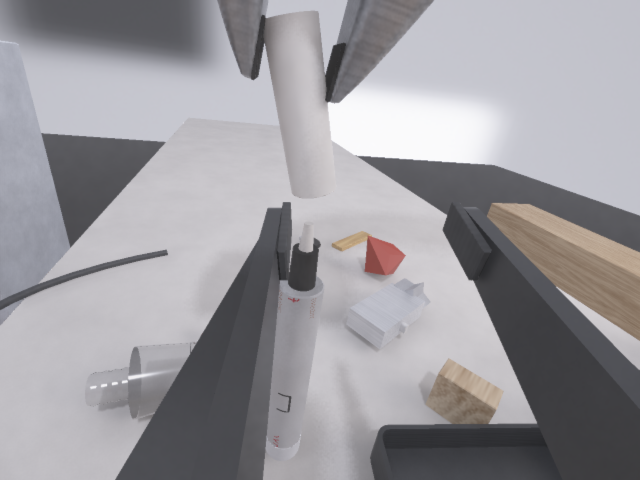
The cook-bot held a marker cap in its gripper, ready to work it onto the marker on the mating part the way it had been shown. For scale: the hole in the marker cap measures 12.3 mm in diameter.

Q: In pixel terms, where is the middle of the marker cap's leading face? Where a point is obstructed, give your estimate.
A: (313, 189)
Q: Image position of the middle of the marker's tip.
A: (308, 223)
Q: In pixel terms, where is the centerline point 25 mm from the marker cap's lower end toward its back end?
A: (303, 116)
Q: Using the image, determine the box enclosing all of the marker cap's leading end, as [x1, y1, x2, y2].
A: [291, 181, 336, 199]
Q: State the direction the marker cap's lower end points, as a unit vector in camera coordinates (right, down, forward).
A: [0.14, 0.86, 0.50]
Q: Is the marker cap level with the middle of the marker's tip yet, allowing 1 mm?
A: No
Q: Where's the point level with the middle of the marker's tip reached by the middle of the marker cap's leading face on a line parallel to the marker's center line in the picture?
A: (309, 222)
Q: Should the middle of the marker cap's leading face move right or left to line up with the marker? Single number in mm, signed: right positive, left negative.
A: -0.3
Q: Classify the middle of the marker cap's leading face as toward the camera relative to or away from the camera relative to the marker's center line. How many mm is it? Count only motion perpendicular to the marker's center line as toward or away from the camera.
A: 0.7 mm away
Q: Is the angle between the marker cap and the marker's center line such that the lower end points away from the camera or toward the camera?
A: Away
